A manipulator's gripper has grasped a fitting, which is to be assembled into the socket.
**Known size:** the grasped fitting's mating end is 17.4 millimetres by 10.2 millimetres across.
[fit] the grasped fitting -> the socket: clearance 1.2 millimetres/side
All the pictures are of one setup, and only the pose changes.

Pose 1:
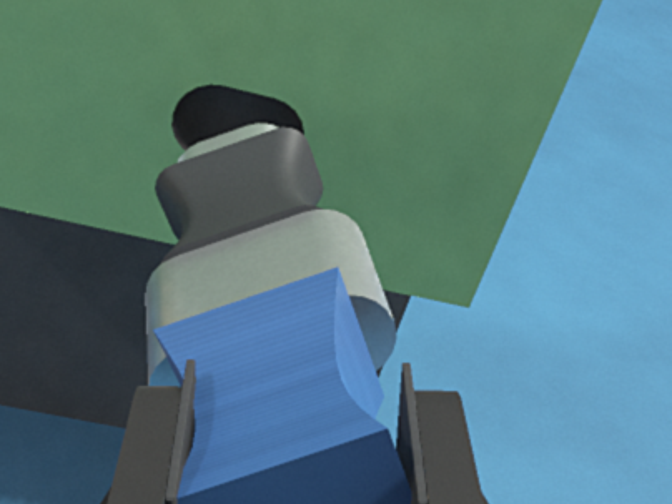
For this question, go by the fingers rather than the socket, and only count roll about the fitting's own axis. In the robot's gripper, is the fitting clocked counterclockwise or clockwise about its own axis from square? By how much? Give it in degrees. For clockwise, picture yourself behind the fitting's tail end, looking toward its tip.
18 degrees counterclockwise

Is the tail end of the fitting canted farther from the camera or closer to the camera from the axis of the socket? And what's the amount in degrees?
0 degrees

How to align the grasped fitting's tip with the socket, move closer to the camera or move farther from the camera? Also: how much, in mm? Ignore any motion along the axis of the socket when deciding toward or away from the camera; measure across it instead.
0.5 mm farther

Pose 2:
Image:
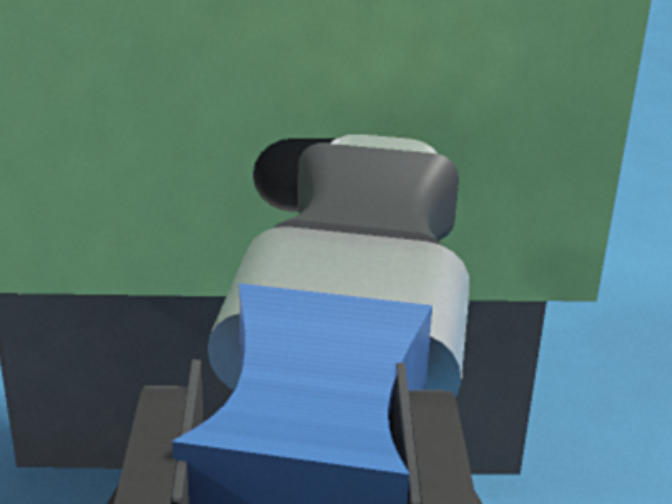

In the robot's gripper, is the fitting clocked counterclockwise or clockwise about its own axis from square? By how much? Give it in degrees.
0 degrees

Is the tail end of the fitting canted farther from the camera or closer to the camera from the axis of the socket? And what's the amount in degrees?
1 degree closer

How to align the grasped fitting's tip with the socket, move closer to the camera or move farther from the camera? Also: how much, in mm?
5.6 mm farther

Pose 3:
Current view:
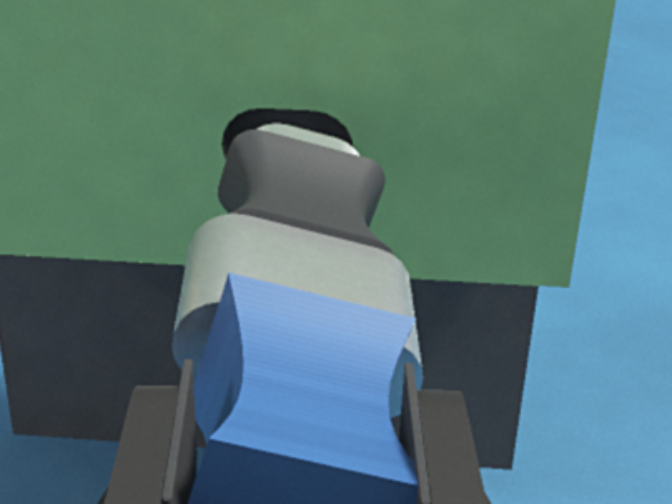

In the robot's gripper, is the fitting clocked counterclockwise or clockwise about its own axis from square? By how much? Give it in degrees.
15 degrees clockwise

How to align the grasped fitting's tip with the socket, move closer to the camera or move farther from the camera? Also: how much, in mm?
4.0 mm farther

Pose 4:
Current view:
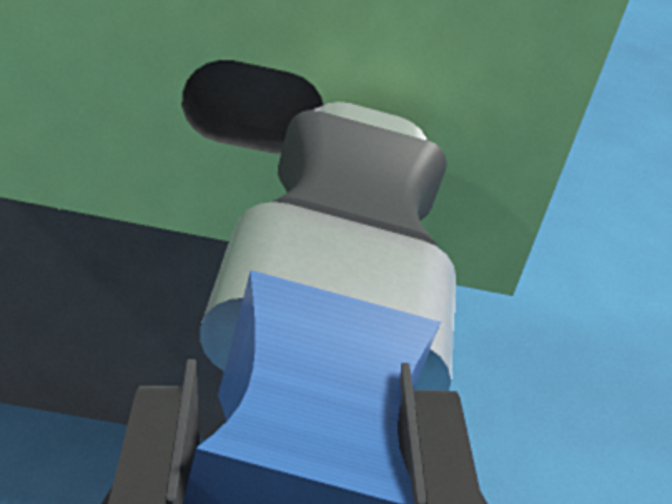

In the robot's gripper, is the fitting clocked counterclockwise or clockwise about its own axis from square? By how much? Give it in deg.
12 degrees clockwise

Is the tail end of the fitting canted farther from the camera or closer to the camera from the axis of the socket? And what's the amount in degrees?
4 degrees farther

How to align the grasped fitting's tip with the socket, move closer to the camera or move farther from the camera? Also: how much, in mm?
3.5 mm closer

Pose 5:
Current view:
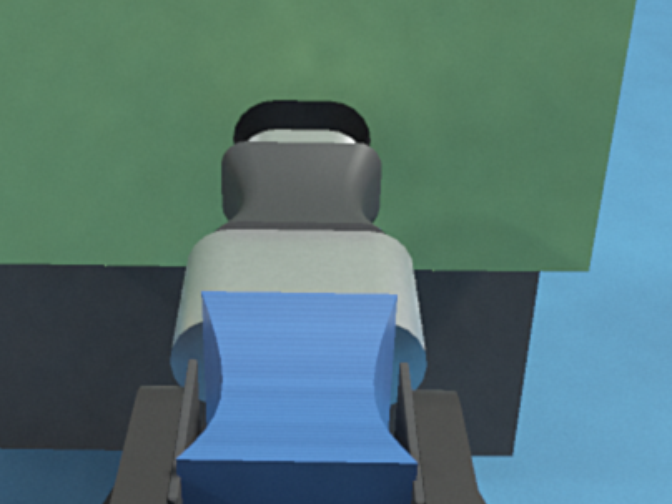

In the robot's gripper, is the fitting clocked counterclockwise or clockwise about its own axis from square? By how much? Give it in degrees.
0 degrees

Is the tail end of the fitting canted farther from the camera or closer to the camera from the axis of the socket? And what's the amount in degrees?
0 degrees

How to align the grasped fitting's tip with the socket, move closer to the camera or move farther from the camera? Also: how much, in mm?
0.0 mm
